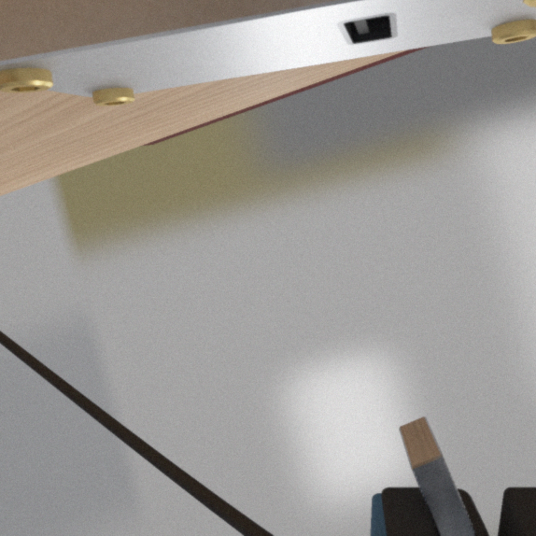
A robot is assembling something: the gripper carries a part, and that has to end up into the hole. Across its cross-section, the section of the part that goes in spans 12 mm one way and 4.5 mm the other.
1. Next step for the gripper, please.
Tilt the part's rear end 15.5° to the left, pivoting on its tip. Roll it 9.3° anticlockwise, as seen from its rear end. Move the part 7.6 mm toward the viewer. Then guide it straight in.
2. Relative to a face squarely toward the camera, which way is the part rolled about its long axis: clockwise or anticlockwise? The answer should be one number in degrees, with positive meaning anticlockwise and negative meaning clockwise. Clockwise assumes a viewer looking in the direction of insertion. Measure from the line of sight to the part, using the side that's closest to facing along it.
1.1
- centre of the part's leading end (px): [418, 439]
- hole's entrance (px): [369, 30]
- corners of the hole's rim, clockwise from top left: [342, 22], [389, 14], [392, 37], [353, 43]
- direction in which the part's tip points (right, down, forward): [-0.39, -0.92, -0.01]
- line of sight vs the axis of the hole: 77.7°
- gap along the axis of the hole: 55.4 mm
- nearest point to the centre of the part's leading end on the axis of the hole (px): [424, 470]
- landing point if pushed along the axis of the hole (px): [368, 43]
